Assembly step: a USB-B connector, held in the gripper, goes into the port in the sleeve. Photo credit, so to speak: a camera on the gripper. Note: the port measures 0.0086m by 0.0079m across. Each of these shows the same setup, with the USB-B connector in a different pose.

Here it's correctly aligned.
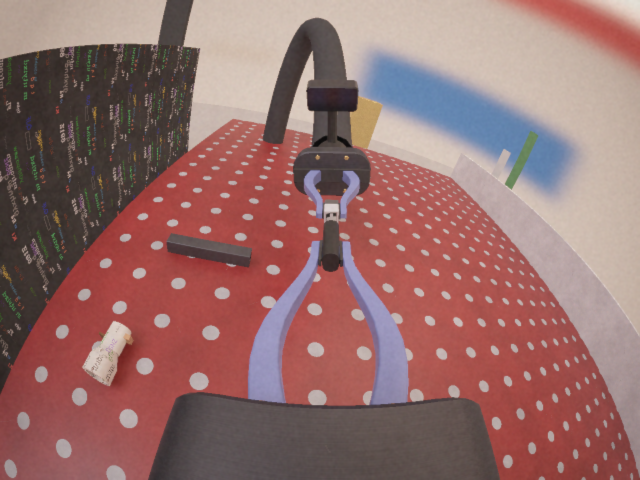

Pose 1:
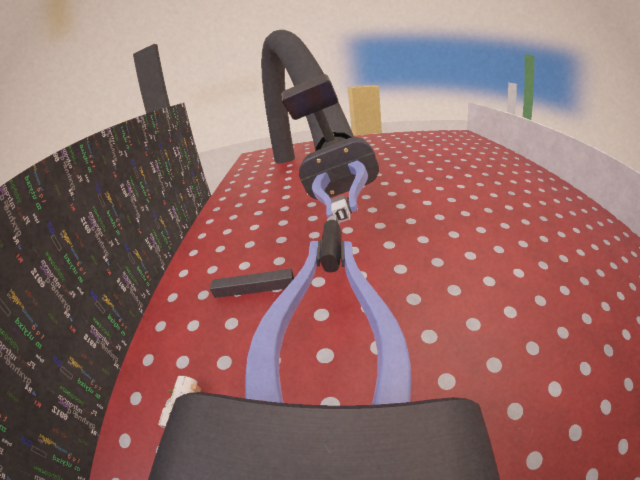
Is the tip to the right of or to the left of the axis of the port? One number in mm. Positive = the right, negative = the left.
-6.0

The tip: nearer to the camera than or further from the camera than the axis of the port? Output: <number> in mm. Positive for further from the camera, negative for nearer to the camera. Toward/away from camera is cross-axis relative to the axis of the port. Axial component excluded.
3.9
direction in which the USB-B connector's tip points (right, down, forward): [0.07, -0.52, 0.85]

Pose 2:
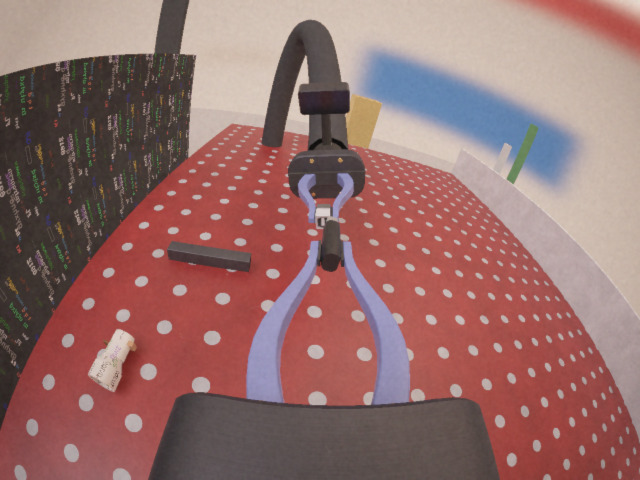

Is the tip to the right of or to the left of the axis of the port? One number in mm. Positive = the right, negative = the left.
6.4

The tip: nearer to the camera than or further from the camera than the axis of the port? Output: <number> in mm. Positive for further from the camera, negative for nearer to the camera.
-4.0
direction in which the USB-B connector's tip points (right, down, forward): [0.03, -0.50, 0.86]

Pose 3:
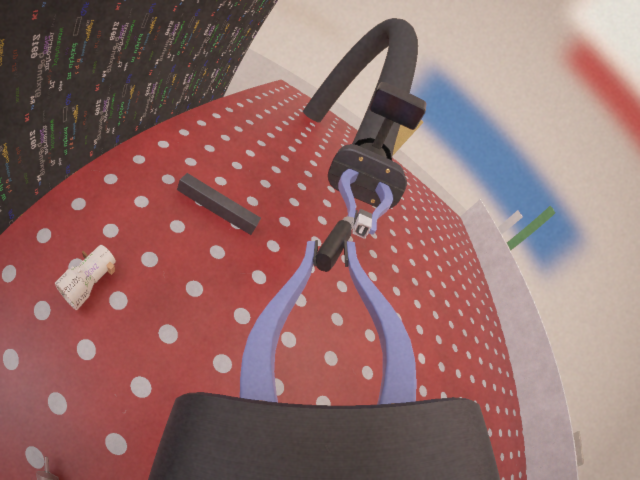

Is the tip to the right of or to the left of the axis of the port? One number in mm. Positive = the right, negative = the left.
-10.4

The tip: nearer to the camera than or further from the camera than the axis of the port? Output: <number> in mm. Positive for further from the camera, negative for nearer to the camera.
-6.6
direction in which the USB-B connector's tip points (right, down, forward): [0.36, -0.50, 0.79]

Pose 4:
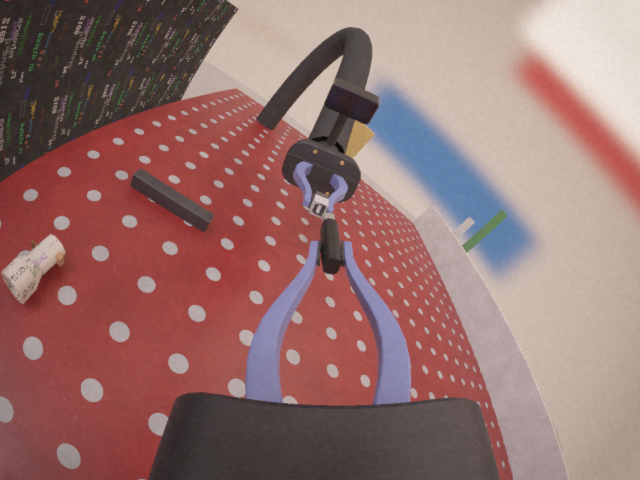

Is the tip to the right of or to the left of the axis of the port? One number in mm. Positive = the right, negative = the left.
7.1

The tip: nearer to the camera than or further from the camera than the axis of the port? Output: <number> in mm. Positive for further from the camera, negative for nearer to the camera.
4.5
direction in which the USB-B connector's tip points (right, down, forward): [-0.03, -0.60, 0.80]

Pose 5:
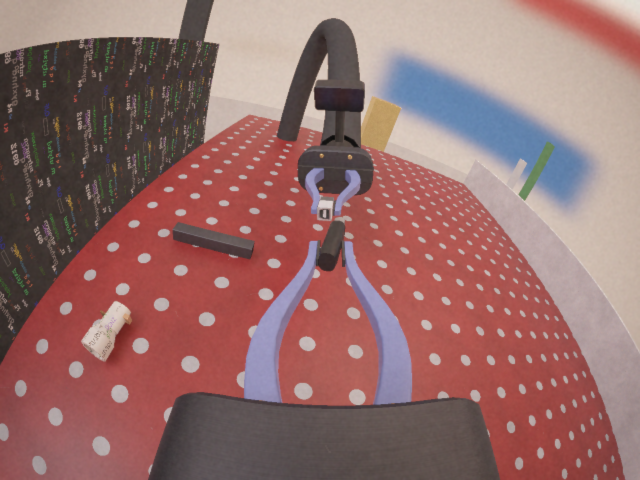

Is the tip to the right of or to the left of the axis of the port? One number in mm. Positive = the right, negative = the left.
12.8
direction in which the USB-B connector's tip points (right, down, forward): [0.20, -0.49, 0.85]

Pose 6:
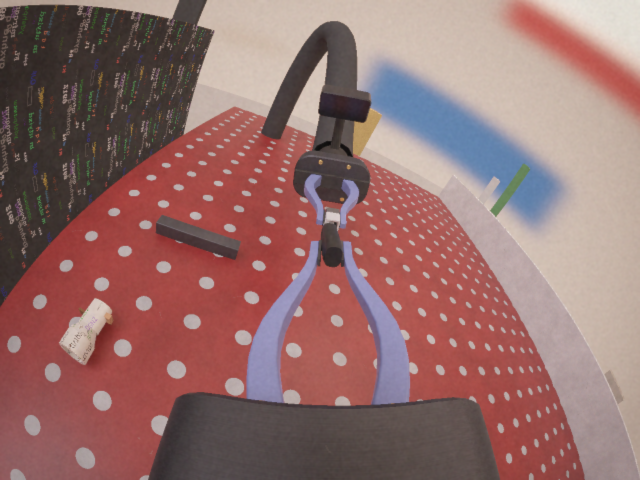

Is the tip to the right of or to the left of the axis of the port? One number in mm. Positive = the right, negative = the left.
-3.2

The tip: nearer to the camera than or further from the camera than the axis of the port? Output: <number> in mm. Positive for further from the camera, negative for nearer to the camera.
-3.2
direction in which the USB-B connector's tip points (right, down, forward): [-0.05, -0.36, 0.93]

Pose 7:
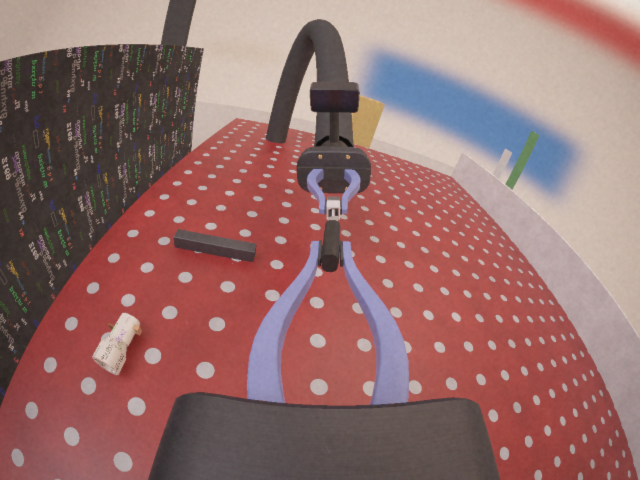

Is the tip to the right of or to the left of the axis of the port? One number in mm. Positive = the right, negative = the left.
0.2

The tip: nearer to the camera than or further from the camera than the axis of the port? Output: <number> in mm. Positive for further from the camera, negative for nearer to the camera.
-3.1
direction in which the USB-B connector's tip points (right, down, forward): [0.07, -0.52, 0.85]
